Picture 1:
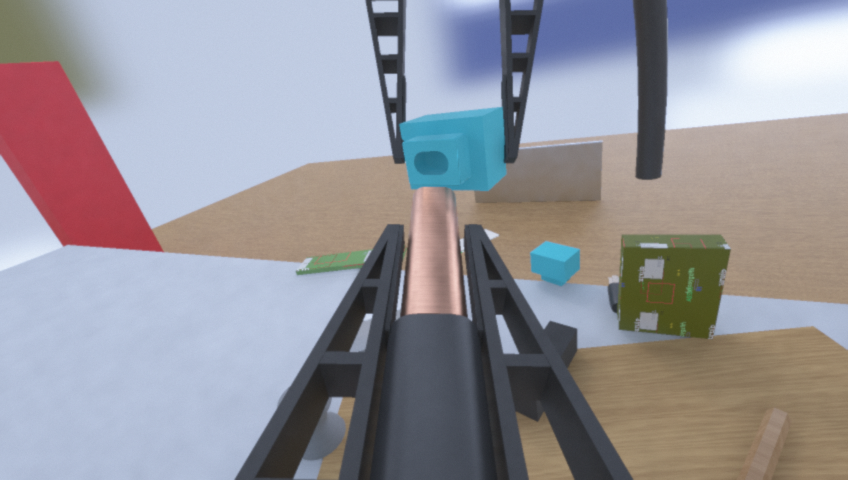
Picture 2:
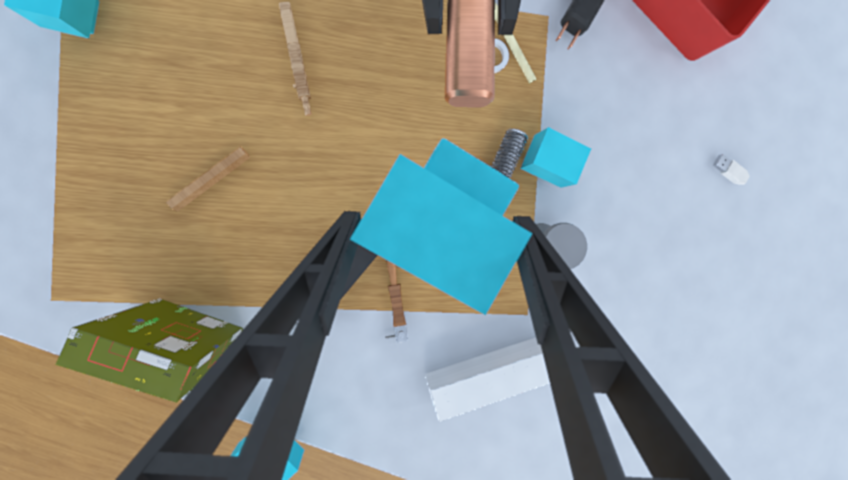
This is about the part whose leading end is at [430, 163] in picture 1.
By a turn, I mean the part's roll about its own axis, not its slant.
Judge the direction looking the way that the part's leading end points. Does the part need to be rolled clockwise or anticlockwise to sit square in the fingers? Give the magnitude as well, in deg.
anticlockwise, 9 deg
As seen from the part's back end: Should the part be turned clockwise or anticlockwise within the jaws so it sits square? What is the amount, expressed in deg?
anticlockwise, 9 deg
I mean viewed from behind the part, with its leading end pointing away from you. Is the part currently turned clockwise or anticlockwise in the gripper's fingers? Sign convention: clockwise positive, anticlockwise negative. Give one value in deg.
9
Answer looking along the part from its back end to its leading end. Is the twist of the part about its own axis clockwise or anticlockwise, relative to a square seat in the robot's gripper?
clockwise
